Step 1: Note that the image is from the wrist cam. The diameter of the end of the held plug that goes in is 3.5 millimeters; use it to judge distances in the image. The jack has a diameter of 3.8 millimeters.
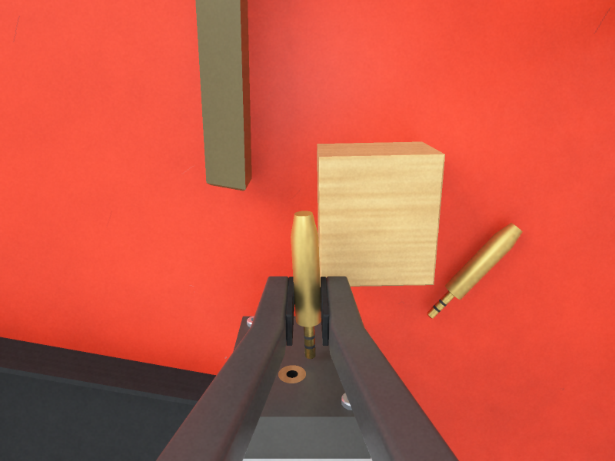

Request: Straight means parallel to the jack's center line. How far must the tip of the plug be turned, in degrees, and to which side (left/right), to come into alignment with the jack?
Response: 3 degrees, left
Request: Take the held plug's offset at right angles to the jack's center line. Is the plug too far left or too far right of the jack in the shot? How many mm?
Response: Right, 6.0 mm
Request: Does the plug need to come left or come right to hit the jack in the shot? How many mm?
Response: Left, 6.0 mm
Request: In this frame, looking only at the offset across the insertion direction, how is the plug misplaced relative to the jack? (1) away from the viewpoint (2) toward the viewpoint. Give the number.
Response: 1
